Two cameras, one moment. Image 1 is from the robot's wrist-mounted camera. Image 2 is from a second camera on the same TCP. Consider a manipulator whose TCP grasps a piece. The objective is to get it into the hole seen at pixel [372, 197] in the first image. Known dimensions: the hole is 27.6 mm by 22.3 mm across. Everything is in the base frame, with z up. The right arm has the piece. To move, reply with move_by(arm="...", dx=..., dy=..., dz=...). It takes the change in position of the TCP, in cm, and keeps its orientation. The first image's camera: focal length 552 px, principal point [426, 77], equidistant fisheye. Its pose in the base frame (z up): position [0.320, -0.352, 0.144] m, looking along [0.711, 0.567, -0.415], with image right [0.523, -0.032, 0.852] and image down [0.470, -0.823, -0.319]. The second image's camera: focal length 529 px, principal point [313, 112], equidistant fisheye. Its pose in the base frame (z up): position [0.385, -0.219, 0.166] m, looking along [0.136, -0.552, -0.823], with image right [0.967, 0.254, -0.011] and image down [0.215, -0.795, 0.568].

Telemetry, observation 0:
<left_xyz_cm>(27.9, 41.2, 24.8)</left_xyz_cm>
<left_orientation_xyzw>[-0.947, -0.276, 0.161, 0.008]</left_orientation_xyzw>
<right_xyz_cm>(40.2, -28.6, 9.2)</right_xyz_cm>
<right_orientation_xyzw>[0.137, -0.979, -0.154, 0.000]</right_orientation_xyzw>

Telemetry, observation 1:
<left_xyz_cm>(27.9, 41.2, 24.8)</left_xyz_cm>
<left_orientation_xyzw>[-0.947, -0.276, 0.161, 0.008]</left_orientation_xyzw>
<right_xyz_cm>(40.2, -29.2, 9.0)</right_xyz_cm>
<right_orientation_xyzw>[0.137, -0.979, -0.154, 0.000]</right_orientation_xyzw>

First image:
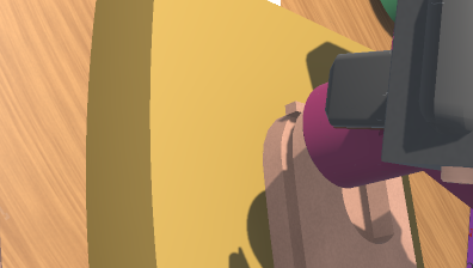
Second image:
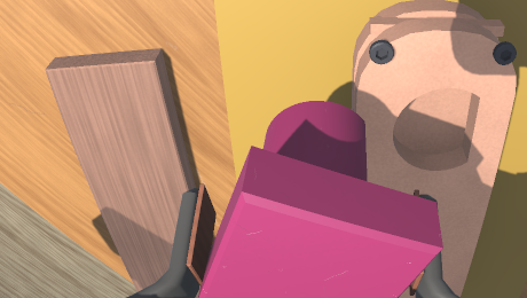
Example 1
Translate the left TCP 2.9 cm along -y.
move_by(arm="left", dx=0.0, dy=-2.9, dz=0.0)
